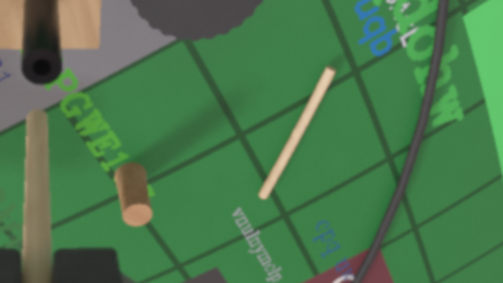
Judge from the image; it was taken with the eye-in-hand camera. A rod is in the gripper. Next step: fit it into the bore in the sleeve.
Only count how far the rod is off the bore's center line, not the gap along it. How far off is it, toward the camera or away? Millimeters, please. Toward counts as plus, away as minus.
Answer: -2.9 mm

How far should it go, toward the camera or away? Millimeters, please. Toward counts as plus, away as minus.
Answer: +2.9 mm

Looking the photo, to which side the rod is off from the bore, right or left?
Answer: Left

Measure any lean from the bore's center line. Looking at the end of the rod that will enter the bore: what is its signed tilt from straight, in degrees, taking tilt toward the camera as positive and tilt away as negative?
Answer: -9°

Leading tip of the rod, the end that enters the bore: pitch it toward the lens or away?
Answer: Toward the lens
